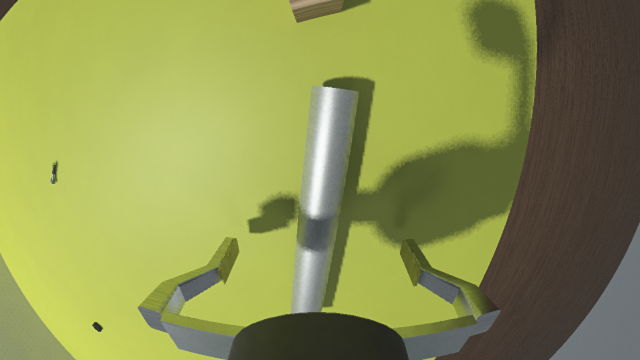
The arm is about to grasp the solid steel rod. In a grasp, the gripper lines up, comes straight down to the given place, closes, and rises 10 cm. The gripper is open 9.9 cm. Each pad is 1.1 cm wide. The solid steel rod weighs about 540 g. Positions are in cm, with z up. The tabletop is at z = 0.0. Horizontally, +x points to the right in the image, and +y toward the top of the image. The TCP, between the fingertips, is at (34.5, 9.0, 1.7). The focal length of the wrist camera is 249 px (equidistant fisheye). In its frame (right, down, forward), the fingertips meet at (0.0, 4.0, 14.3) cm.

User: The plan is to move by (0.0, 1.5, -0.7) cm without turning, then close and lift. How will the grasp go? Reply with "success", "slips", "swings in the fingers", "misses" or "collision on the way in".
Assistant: success

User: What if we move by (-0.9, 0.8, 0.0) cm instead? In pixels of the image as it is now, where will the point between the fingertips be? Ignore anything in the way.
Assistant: (304, 237)

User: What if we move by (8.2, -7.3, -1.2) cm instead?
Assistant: (417, 304)

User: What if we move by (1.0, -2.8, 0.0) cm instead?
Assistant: (334, 281)

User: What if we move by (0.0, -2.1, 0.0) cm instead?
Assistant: (319, 274)

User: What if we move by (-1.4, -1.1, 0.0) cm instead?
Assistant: (297, 261)
